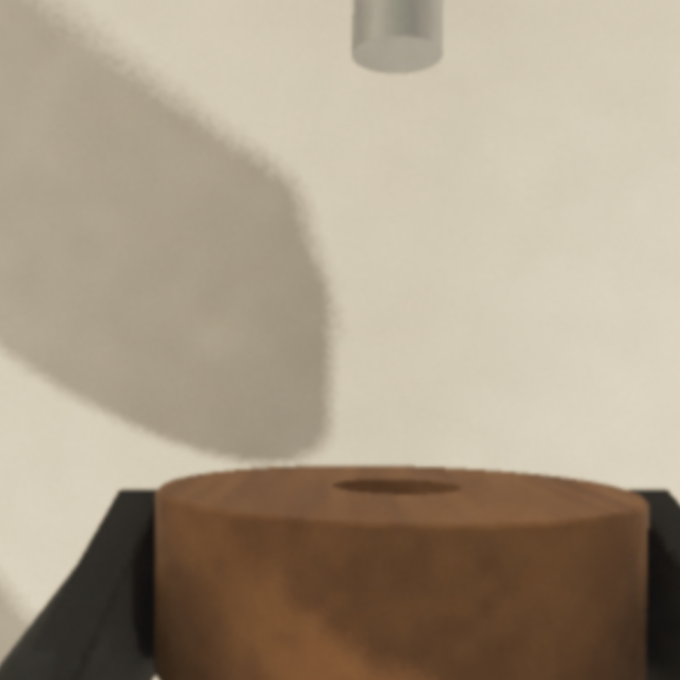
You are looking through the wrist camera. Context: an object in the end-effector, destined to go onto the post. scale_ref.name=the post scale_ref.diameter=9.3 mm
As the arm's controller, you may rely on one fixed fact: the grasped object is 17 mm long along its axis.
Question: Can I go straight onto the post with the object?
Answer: Yes. It's lined up and straight, so guide it straight on.
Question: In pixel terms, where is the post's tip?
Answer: x=397, y=55
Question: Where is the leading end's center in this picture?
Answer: x=396, y=486
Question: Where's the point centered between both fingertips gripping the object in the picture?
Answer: x=391, y=553
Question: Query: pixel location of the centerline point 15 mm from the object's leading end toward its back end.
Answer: x=394, y=633
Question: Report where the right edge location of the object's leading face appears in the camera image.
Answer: x=636, y=491
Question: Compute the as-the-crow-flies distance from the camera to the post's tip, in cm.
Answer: 9.0 cm
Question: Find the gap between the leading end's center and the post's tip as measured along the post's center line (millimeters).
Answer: 43.9 mm
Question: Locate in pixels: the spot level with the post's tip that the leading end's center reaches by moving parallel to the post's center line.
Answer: x=403, y=55
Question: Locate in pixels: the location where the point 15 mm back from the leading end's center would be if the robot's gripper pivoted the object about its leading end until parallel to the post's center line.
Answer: x=394, y=633
